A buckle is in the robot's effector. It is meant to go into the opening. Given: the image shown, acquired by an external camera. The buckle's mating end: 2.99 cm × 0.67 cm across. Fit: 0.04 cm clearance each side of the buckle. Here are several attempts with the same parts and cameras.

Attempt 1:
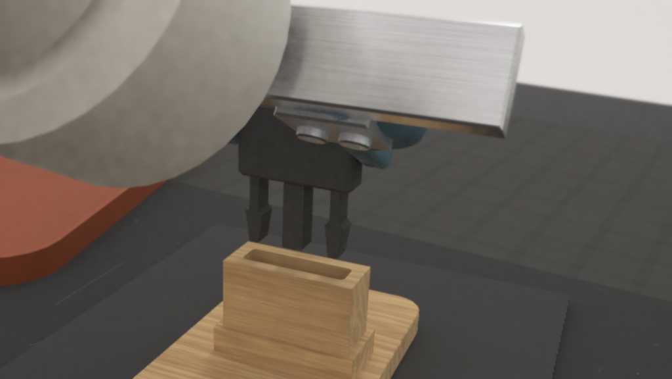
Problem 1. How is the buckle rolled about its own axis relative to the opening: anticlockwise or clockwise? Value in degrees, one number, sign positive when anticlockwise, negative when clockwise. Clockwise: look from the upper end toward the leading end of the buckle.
0

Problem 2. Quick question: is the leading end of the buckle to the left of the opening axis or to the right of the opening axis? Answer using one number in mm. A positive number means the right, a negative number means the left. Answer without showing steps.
0
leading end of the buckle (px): [296, 245]
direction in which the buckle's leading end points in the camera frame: [-0.05, 0.94, 0.33]

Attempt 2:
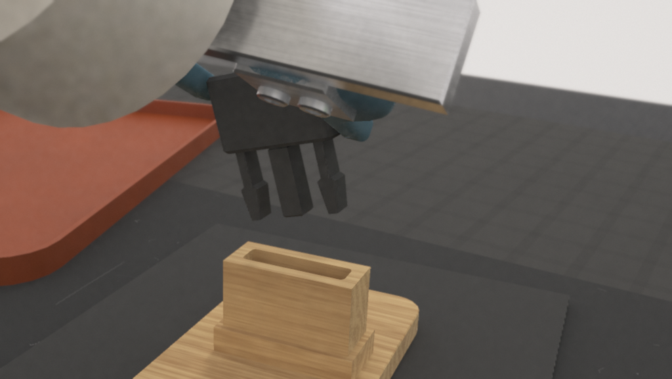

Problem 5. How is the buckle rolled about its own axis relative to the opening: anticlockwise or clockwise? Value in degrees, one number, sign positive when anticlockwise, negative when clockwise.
-3

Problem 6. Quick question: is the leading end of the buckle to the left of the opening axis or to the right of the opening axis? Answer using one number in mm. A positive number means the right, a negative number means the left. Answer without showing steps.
0
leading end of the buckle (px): [298, 213]
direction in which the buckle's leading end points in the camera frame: [0.21, 0.95, 0.22]

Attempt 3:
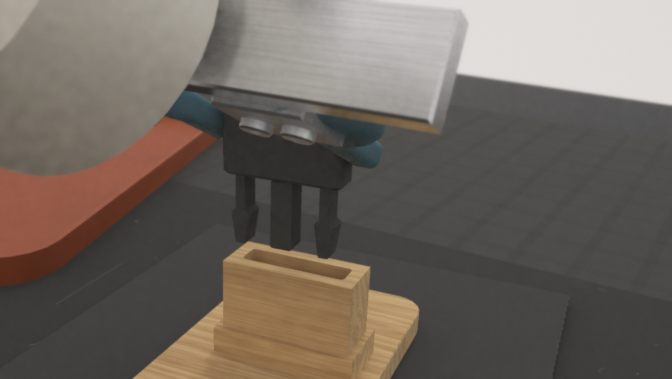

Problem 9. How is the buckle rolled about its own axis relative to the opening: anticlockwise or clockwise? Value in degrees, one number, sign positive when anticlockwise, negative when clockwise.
1

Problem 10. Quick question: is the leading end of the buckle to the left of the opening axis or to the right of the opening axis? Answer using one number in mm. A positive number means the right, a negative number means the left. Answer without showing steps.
-3
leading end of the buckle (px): [285, 245]
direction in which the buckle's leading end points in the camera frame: [-0.04, 0.94, 0.33]

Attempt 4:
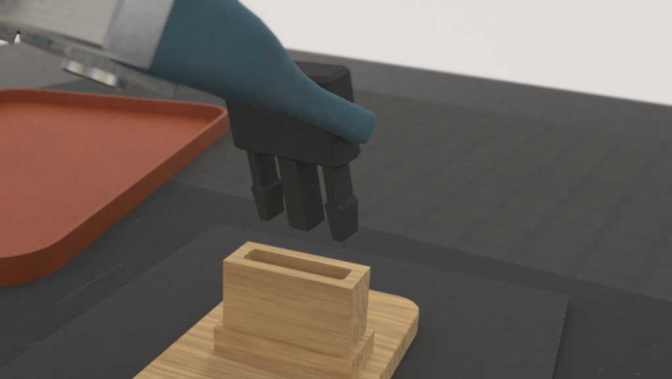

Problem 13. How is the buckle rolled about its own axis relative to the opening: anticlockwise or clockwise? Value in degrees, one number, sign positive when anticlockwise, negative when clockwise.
-17

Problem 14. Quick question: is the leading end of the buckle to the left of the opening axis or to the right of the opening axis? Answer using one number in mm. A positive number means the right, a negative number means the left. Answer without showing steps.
2
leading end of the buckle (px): [307, 224]
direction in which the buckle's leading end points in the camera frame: [0.13, 0.89, 0.43]

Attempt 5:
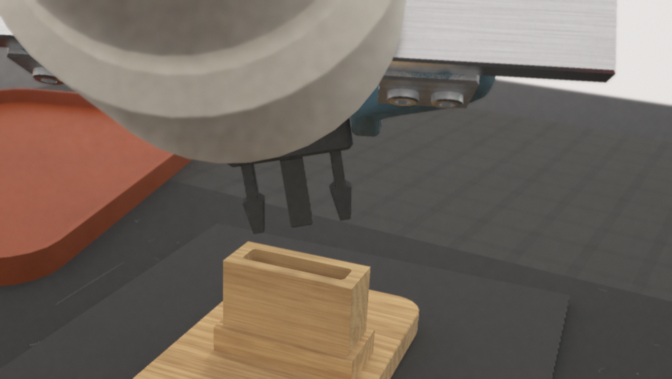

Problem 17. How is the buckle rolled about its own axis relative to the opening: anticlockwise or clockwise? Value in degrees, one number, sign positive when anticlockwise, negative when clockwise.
25

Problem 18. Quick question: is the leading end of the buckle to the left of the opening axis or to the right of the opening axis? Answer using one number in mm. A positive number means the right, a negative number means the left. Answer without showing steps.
1
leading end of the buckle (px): [302, 222]
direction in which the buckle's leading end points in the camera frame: [0.14, 0.95, 0.27]

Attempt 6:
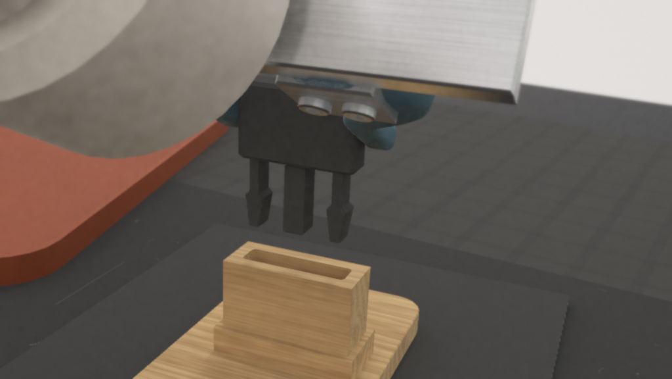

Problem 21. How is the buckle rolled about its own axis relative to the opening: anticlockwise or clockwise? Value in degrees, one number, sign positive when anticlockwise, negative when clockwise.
0

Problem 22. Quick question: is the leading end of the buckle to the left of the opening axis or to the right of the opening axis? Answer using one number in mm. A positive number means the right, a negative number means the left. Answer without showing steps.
0
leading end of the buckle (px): [297, 229]
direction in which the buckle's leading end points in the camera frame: [-0.05, 0.94, 0.33]
